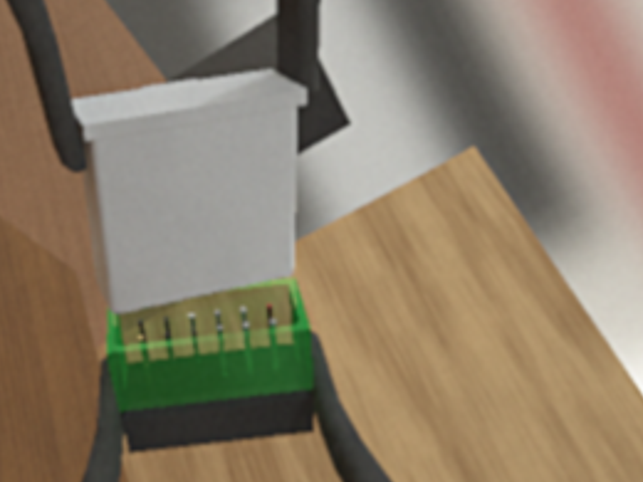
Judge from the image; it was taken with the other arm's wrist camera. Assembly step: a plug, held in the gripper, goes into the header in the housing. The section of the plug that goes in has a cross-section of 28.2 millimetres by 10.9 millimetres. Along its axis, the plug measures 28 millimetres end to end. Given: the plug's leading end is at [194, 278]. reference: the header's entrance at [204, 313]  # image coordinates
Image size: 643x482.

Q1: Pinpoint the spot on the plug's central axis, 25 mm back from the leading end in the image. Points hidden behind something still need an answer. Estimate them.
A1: [185, 116]

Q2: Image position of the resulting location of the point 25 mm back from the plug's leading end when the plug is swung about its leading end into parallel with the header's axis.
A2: [173, 122]

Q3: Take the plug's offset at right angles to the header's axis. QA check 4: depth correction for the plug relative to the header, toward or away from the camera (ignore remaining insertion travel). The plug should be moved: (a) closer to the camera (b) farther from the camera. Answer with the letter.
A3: b

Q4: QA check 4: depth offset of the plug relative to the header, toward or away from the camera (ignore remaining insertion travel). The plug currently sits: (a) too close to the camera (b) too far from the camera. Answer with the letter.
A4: a

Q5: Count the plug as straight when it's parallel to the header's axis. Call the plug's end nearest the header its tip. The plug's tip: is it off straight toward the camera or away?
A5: Toward, by 4°.

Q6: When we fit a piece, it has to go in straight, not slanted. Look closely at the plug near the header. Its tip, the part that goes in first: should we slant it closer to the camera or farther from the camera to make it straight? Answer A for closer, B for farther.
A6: B

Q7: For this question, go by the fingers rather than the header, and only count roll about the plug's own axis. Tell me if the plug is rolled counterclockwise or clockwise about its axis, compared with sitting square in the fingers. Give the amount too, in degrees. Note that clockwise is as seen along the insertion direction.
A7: counterclockwise, 1°

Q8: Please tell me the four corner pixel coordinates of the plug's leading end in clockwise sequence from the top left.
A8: [95, 280], [266, 245], [296, 275], [112, 316]

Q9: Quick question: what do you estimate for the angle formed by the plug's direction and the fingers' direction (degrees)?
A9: 16°

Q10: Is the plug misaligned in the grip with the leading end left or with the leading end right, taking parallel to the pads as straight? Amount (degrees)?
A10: left, 8°

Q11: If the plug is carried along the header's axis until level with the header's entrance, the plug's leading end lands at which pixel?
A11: [200, 322]

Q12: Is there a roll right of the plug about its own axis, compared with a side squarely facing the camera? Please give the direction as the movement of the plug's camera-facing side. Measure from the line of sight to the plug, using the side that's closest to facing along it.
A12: yes

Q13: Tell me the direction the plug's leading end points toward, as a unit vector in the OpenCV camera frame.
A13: [0.07, 0.86, 0.51]

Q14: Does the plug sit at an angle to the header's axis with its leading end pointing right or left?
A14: left

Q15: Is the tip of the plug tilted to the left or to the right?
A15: The tip is tilted to the left.

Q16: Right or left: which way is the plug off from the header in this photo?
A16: It's off to the left.

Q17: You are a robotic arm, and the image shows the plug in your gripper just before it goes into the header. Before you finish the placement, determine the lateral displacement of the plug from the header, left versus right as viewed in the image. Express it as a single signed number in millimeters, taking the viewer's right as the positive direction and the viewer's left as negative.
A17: -1 mm

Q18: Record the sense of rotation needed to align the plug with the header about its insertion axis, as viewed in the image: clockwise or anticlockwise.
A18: clockwise
